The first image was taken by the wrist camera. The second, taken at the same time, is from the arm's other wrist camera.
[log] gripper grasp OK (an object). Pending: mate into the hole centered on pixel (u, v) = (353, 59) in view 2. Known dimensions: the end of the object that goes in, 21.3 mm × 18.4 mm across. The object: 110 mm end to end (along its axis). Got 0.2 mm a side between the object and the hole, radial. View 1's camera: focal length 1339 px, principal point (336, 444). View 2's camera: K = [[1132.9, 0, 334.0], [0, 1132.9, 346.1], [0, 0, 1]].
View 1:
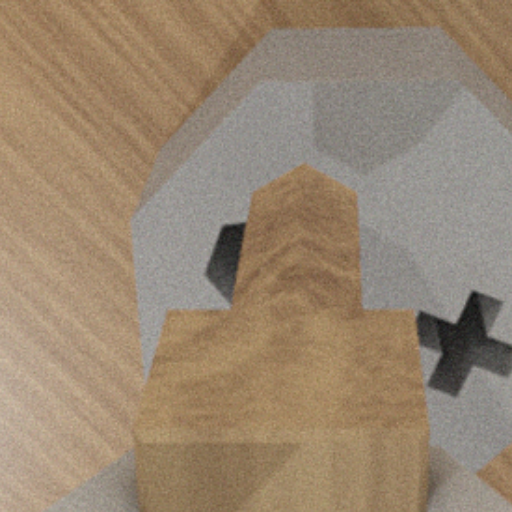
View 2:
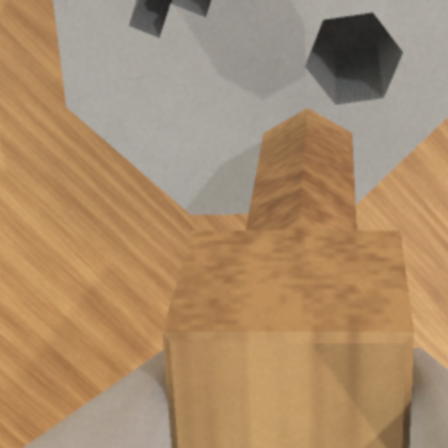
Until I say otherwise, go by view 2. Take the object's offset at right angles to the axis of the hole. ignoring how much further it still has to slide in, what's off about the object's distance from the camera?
it's too far
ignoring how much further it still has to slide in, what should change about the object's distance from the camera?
make it closer
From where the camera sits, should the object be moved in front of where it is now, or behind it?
in front
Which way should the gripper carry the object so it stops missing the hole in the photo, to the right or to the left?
It should carry it to the right.
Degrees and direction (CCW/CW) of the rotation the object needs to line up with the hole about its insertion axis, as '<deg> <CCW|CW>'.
22 CW
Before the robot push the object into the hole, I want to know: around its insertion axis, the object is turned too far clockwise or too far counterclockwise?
Too far counterclockwise
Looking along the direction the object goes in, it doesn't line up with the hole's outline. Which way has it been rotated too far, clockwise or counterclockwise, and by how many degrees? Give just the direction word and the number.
counterclockwise 22
